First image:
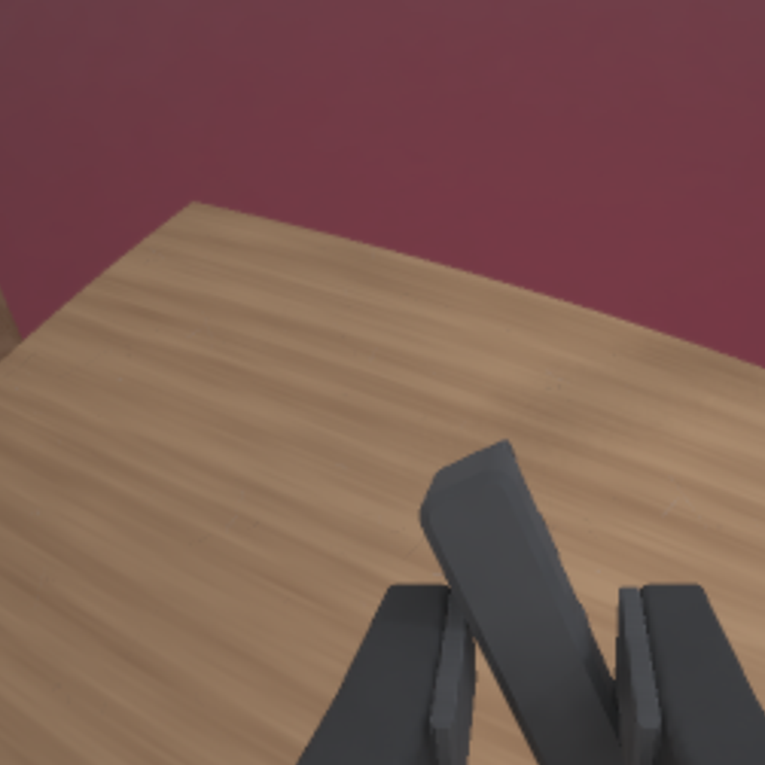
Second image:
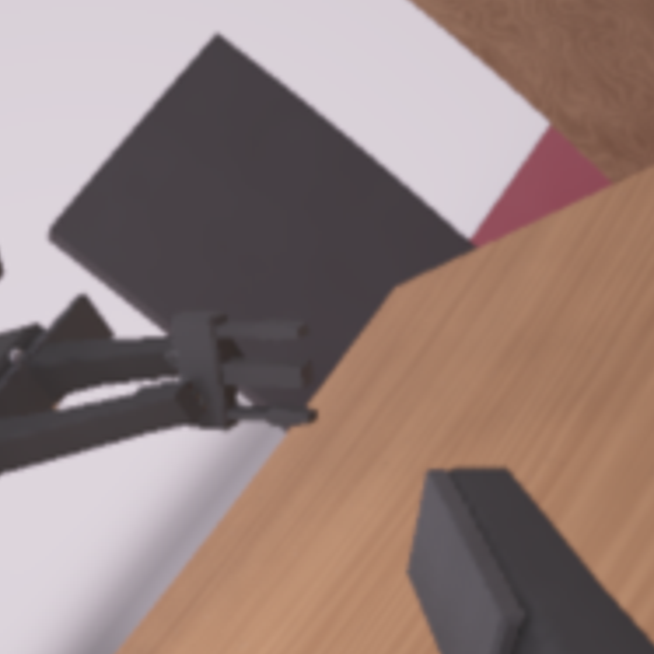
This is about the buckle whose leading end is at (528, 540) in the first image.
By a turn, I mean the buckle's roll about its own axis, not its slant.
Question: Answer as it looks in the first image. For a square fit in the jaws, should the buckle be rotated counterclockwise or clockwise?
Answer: Clockwise

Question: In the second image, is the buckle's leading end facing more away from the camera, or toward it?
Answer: Toward

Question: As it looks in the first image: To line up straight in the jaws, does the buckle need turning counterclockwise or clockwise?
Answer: Clockwise

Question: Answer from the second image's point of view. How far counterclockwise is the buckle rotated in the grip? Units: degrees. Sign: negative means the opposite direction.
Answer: -23
